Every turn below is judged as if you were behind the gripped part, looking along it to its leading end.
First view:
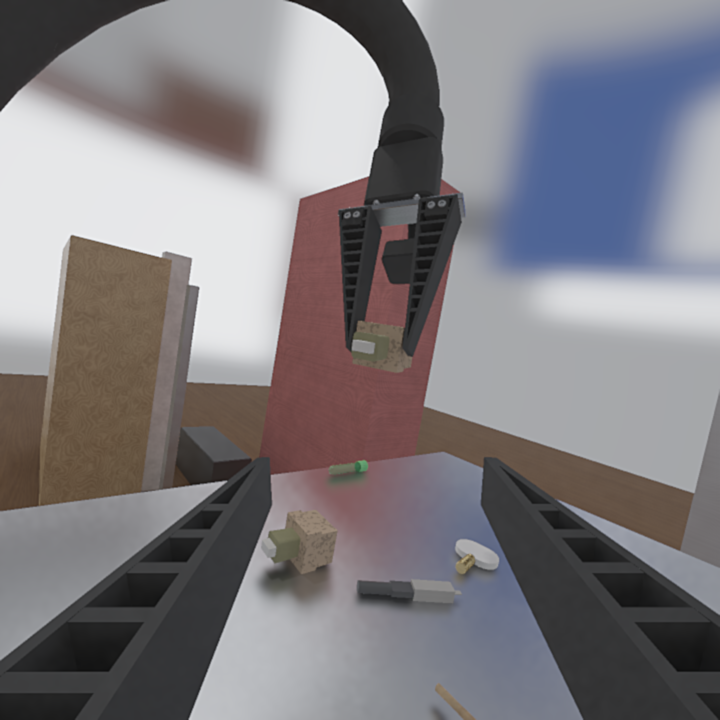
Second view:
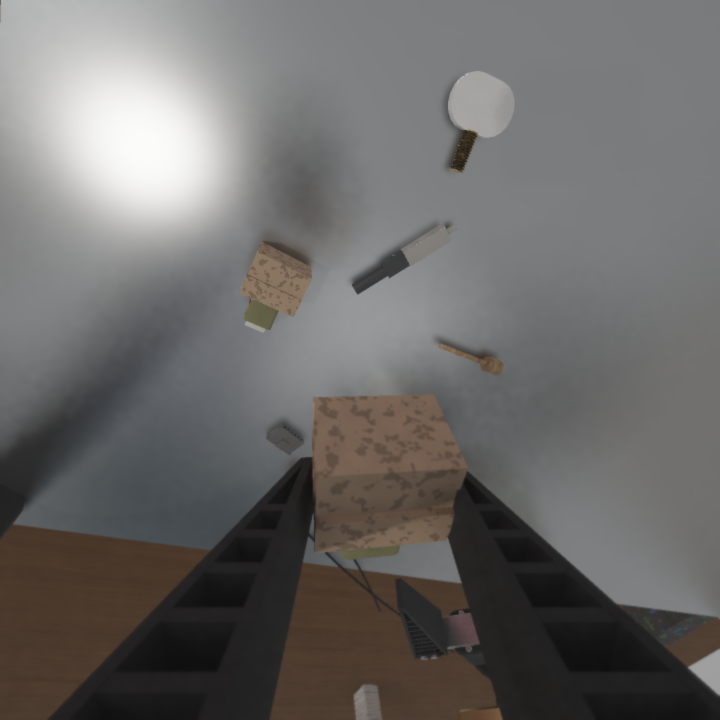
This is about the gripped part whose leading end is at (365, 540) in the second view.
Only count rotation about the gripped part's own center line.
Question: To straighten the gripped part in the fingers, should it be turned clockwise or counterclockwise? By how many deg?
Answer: Clockwise, 8°
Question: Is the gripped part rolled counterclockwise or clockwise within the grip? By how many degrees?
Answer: Counterclockwise, 8°
